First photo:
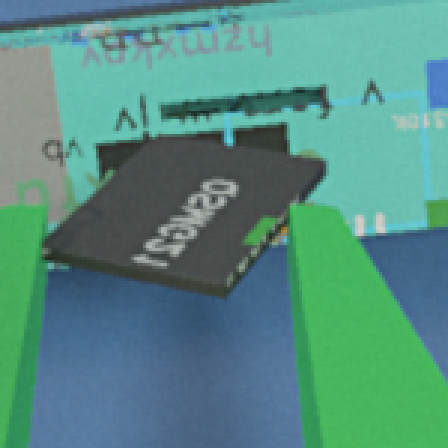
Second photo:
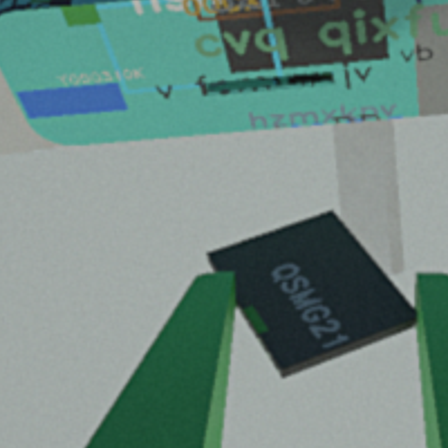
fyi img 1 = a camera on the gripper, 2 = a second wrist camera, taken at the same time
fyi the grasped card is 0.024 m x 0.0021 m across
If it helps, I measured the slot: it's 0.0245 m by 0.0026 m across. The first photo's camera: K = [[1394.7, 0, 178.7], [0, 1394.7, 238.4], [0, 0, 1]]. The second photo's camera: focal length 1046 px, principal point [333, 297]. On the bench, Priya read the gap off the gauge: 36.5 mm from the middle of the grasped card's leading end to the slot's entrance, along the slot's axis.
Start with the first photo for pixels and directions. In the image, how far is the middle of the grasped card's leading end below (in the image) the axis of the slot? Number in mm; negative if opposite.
-0.1
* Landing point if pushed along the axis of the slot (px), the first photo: [233, 103]
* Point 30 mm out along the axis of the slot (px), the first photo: [249, 143]
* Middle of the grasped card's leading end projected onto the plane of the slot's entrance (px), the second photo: [275, 84]
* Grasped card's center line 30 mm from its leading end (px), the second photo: [347, 339]
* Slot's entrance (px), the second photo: [268, 84]
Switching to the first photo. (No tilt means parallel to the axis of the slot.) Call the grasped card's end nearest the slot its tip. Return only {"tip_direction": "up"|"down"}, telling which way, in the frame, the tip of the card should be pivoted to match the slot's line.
{"tip_direction": "down"}
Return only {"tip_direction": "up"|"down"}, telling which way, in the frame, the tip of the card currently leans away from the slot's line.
{"tip_direction": "up"}
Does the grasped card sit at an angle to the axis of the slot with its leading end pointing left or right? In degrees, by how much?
Right, 25°
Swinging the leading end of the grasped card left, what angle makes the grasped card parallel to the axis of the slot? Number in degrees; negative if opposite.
25
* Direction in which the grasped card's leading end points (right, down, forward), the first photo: [0.44, -0.47, 0.77]
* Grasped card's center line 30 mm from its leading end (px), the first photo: [135, 263]
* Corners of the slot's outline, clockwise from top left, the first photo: [163, 105], [319, 87], [321, 104], [164, 121]
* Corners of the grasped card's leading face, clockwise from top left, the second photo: [205, 252], [332, 208], [332, 218], [207, 261]
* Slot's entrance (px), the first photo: [242, 104]
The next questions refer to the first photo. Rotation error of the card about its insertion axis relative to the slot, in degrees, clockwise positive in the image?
+7
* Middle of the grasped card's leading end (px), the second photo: [270, 234]
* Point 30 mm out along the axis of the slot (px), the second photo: [264, 205]
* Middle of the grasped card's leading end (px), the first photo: [241, 152]
